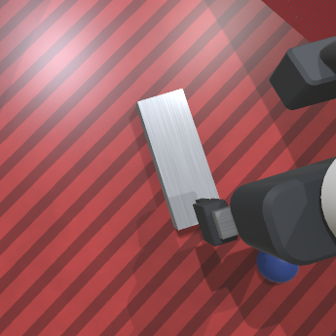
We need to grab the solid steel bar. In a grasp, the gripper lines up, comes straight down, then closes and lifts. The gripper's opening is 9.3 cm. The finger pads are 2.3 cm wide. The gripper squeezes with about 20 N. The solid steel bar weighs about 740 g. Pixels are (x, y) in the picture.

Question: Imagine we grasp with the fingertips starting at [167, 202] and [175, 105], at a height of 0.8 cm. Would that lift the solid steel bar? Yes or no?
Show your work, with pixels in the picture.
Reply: Way in: a finger hits the solid steel bar at [187, 103].
Answer: No
